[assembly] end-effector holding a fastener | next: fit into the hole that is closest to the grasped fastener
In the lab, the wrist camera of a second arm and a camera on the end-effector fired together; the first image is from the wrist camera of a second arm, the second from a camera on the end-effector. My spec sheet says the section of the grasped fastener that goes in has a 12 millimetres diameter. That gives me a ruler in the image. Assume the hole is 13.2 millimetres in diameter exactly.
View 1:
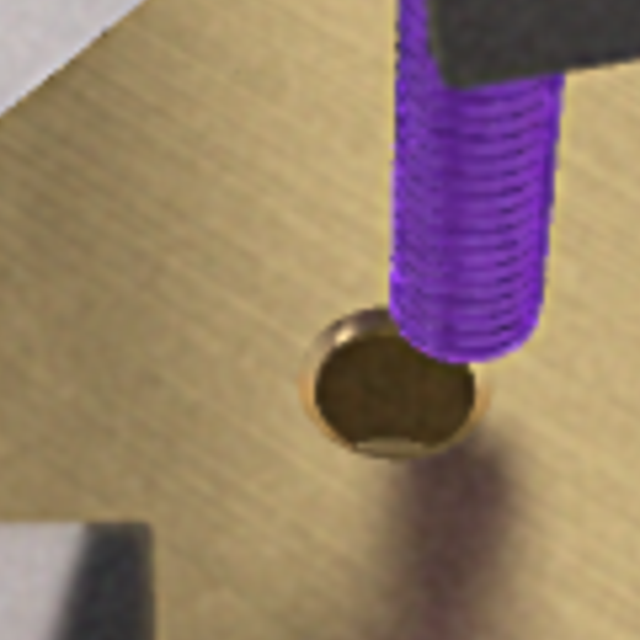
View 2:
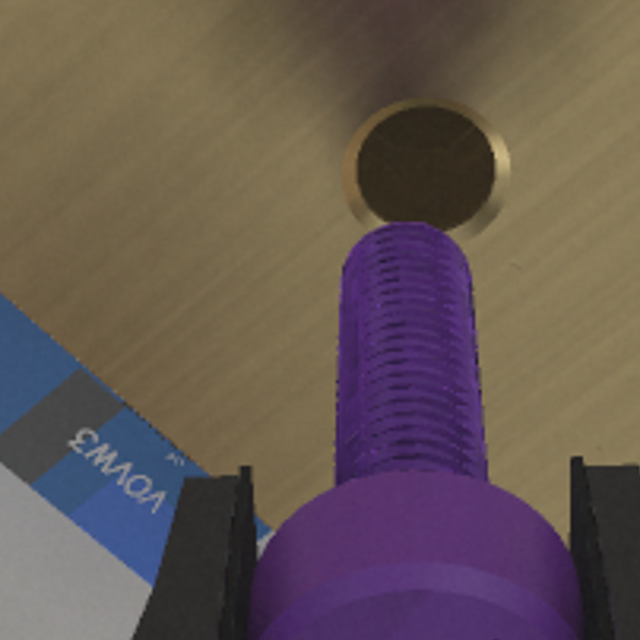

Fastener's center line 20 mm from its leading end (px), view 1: (476, 127)
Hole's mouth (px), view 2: (426, 176)
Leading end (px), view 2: (406, 277)
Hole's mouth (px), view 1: (395, 381)
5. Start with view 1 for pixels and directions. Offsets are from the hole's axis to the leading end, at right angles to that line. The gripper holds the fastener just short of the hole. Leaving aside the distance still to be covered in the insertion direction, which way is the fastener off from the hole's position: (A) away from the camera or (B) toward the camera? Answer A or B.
B
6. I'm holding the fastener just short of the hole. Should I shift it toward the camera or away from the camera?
I should shift it away from the camera.
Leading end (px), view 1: (465, 308)
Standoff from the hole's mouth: 10.6 mm
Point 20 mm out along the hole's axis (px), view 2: (431, 277)
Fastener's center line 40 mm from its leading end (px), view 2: (413, 539)
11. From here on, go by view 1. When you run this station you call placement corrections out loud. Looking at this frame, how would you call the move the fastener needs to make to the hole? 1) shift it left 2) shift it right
1
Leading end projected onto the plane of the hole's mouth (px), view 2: (404, 223)
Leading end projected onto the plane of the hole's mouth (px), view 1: (460, 392)
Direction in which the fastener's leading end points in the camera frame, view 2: [-0.01, -0.52, 0.85]
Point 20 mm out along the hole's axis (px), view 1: (399, 215)
